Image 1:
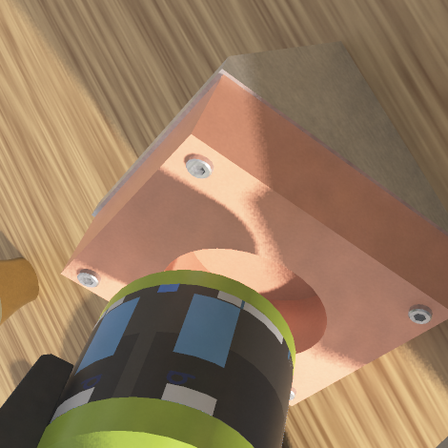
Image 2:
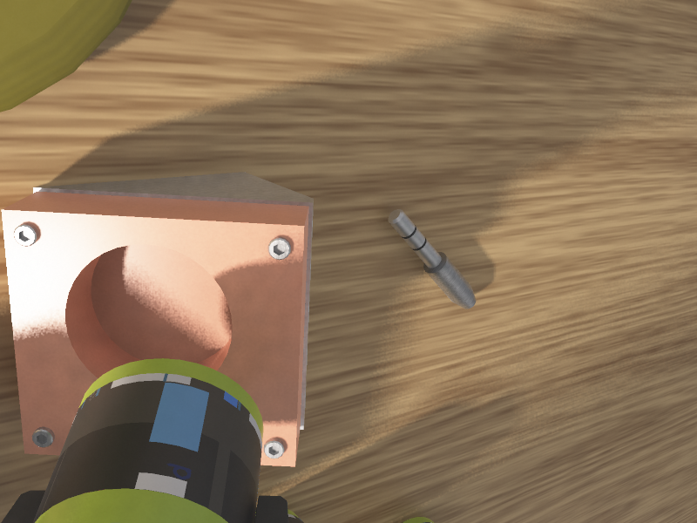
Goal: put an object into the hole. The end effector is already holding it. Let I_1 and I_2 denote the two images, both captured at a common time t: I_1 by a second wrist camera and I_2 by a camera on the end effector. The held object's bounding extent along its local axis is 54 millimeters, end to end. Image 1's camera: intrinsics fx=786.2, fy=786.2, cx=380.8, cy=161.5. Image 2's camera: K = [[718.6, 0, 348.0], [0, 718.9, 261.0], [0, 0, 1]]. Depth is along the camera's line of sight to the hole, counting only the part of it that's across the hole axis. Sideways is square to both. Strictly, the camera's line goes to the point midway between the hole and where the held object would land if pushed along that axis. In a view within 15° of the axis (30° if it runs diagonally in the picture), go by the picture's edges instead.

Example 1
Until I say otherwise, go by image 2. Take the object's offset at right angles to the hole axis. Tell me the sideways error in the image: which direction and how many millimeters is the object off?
Right, 15.5 mm
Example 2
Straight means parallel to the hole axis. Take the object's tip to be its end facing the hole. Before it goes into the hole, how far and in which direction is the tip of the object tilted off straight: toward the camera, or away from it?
12.9° toward the camera
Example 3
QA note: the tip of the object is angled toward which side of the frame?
Left
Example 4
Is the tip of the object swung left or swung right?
It's swung left.
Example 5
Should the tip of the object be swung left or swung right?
It should be swung right.
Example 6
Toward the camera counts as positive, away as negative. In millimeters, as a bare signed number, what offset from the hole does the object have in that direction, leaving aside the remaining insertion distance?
-6.3
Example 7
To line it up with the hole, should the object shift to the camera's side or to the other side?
the camera's side
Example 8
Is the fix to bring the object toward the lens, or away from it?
Toward the lens, 6.3 mm.
